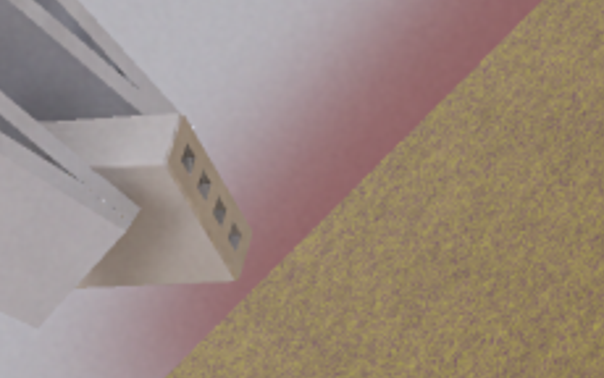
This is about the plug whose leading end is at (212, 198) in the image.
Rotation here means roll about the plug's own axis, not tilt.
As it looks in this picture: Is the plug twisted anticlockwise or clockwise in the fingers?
Anticlockwise
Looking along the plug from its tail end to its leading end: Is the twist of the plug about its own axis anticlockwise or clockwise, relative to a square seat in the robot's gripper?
Clockwise
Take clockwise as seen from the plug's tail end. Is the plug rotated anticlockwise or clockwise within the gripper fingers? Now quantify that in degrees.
Clockwise, 17.8°
